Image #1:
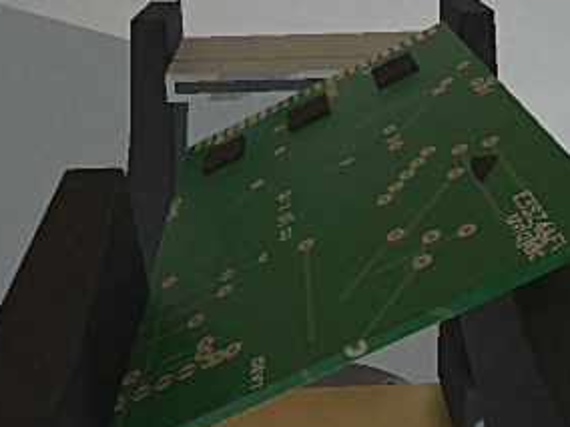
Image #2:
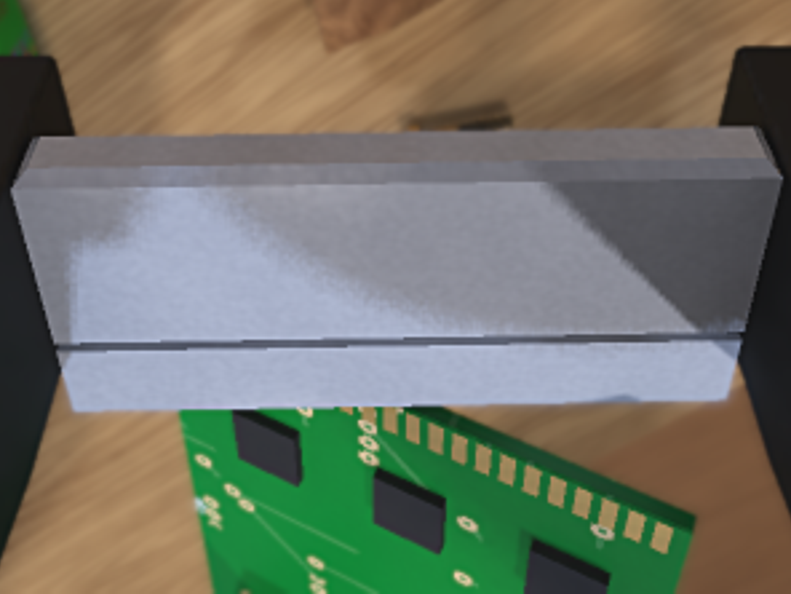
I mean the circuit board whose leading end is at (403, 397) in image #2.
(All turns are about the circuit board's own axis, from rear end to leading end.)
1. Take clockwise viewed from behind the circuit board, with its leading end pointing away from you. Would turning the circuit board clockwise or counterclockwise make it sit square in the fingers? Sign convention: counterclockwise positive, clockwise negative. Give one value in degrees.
-25.8

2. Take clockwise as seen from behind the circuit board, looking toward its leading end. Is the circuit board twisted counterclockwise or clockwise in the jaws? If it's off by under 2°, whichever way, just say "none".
counterclockwise

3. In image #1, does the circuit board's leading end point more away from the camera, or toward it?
away

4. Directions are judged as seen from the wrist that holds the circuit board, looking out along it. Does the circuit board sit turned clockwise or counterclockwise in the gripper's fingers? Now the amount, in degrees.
25.8° counterclockwise

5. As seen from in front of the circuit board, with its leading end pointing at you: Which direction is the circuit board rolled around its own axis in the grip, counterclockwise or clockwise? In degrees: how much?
25.8° clockwise
